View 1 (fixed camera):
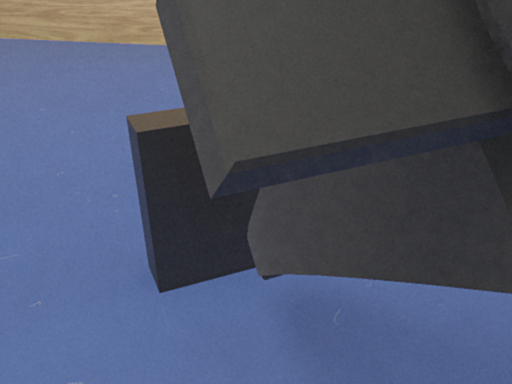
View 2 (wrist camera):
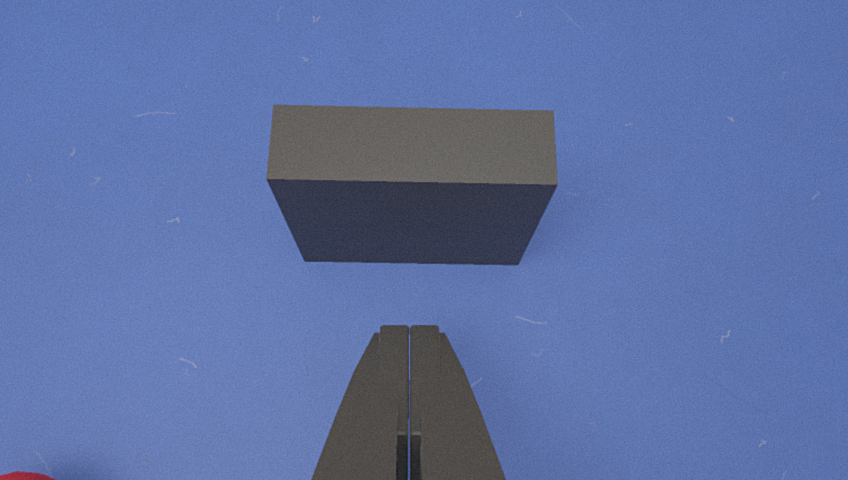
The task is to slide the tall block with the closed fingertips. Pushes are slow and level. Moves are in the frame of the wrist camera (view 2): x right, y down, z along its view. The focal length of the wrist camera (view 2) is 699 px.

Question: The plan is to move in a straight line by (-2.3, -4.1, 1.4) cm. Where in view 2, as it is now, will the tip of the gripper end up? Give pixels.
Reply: (330, 198)

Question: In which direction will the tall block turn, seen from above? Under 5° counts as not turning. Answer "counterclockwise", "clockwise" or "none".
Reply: clockwise

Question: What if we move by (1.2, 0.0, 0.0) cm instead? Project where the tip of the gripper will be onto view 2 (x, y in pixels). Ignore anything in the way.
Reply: (455, 347)

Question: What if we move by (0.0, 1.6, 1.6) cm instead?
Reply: (410, 394)

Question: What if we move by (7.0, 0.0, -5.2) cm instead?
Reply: (769, 389)
